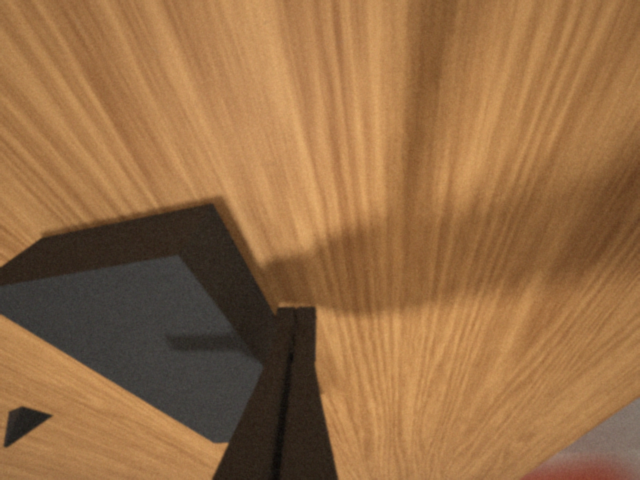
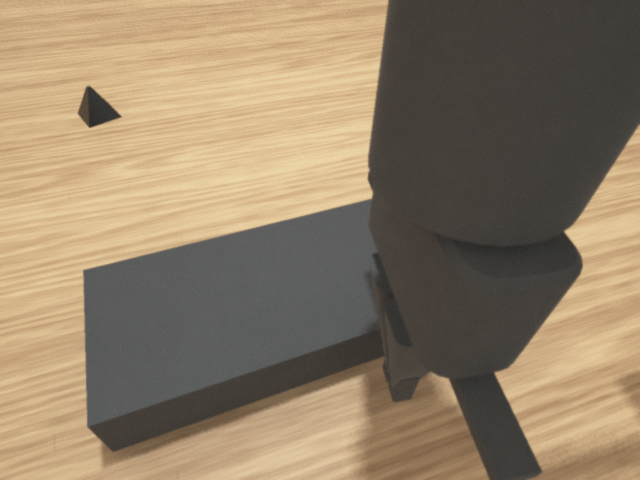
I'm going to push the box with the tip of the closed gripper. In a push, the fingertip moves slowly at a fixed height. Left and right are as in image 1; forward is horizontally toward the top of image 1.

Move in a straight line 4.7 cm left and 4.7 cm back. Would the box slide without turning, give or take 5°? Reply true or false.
true
